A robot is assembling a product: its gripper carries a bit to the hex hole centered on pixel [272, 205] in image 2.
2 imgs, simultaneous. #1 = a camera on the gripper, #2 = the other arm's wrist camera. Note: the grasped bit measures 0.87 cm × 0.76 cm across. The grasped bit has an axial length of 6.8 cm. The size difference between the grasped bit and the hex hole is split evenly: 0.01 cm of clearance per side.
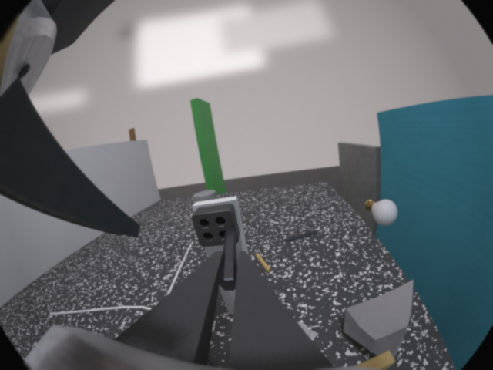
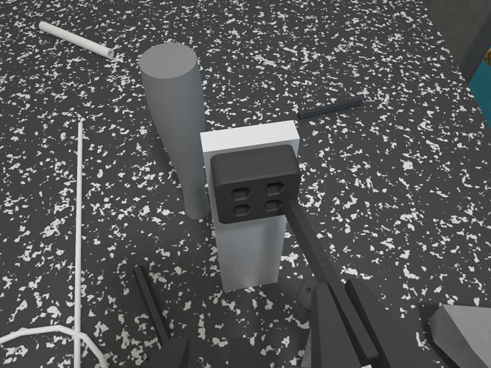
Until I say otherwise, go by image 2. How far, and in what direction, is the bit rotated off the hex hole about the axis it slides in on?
10 degrees clockwise
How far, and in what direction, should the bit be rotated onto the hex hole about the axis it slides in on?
10 degrees counterclockwise
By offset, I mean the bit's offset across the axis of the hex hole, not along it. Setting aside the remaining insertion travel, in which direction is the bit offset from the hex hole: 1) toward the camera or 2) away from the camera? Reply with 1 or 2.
1
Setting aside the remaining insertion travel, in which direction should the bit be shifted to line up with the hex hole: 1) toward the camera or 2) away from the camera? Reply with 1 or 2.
2
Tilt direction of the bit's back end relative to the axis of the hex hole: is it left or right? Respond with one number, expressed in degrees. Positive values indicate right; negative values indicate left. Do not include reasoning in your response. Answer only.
8
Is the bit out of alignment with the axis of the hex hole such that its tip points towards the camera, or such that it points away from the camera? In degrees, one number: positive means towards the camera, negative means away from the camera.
-5
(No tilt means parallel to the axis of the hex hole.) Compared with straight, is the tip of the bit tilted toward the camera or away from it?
The tip is tilted 5° away from the camera.
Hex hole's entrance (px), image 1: (223, 235)
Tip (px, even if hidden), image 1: (230, 232)
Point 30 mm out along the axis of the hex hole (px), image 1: (217, 256)
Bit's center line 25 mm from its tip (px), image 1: (230, 245)
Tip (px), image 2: (289, 204)
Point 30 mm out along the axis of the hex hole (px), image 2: (289, 268)
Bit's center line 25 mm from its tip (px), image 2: (313, 251)
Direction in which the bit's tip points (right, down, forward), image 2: [-0.30, -0.70, 0.65]
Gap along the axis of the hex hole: 3 mm
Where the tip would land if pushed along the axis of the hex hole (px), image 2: (288, 199)
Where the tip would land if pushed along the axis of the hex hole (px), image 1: (230, 231)
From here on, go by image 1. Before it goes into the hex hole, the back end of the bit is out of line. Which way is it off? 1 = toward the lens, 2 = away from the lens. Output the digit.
1
